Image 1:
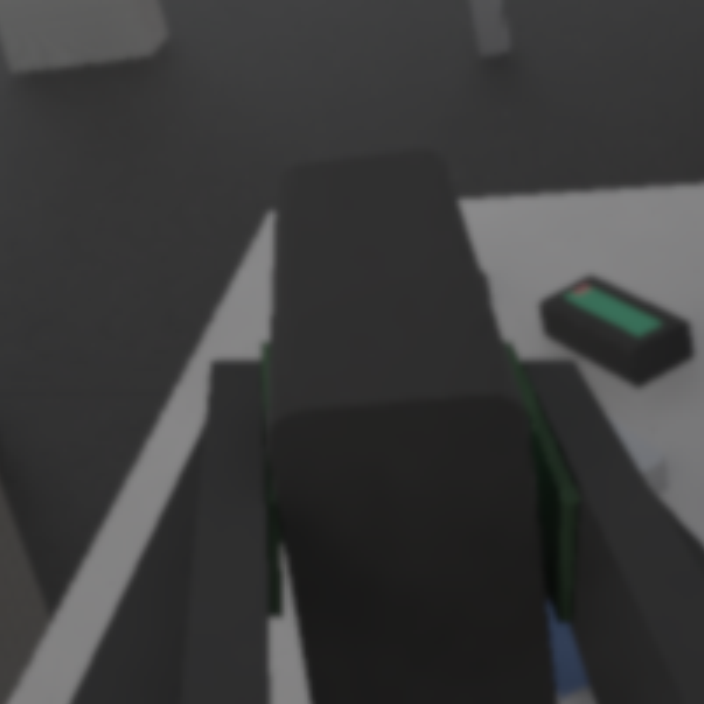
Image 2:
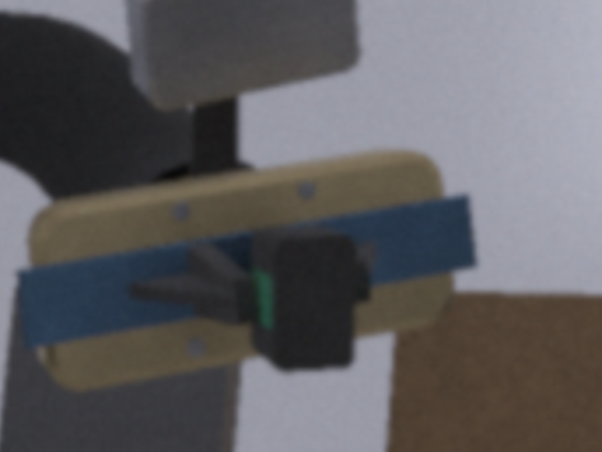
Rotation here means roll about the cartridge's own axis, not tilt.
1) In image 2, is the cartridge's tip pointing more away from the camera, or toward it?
toward
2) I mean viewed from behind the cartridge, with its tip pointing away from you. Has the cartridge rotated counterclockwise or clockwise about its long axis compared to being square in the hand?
counterclockwise
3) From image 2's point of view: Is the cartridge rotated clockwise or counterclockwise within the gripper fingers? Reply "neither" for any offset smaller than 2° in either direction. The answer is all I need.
clockwise
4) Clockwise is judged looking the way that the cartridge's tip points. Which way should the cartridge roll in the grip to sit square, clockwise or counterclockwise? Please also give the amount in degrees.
clockwise, 7°
